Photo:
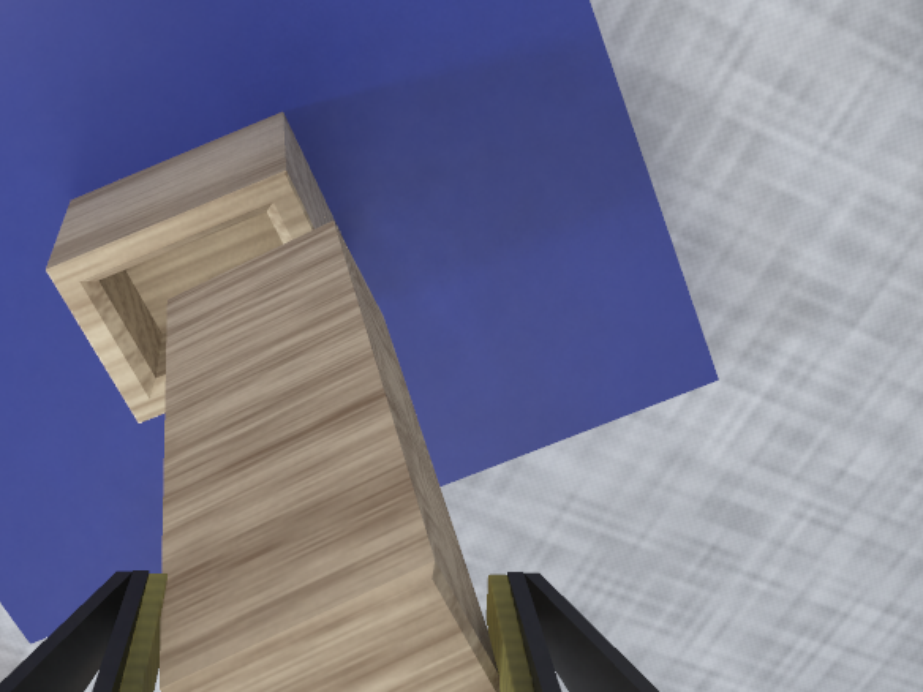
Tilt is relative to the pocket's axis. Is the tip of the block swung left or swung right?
It's swung left.
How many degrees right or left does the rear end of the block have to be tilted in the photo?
3.8° left.
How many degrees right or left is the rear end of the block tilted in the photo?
3.8° right.
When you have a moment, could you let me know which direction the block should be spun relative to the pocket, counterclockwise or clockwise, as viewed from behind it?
Clockwise
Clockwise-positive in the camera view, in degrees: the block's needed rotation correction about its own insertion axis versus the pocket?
1.8°
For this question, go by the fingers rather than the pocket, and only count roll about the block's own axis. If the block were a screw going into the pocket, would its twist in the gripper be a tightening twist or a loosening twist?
It would be a loosening twist of 25.2 degrees.
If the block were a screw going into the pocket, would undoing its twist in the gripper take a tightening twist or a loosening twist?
It would take a tightening twist of 25.2 degrees.
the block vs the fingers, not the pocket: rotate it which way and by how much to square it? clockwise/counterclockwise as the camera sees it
clockwise, 25.2°
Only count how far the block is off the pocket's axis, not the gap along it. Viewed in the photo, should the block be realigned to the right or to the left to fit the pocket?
Left
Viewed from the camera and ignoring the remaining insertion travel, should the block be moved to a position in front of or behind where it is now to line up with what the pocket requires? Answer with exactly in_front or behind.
behind
